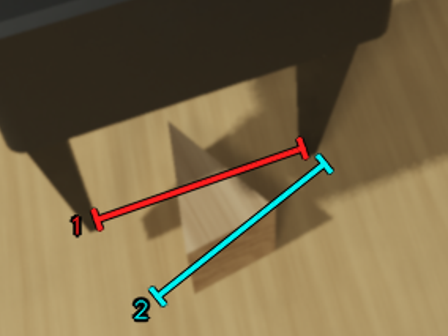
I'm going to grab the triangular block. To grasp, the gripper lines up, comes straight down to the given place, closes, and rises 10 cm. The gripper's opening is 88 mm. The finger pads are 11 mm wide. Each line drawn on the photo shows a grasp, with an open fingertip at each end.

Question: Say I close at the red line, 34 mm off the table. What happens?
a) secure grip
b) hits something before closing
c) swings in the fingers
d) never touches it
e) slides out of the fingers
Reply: a
